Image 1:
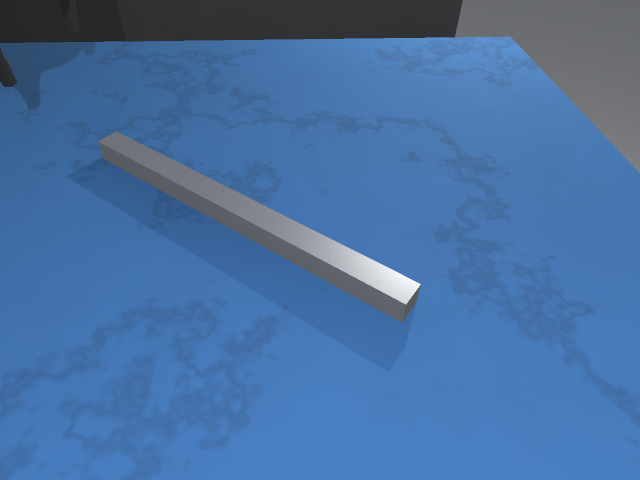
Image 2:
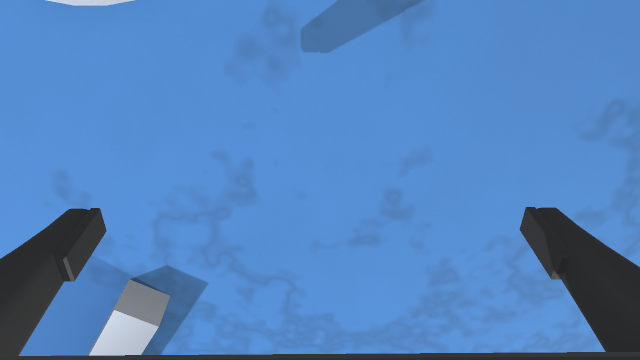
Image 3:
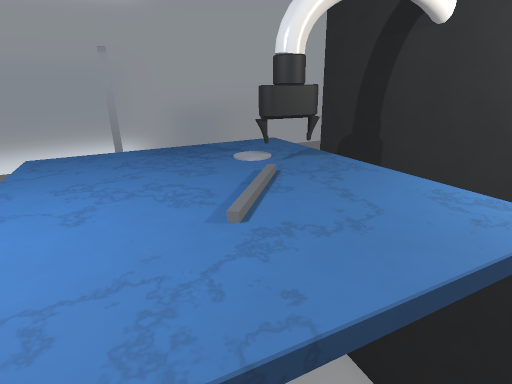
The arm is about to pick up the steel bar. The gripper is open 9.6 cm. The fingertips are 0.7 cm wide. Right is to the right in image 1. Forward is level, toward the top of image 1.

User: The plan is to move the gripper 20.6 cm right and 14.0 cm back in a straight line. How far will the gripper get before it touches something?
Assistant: All the way
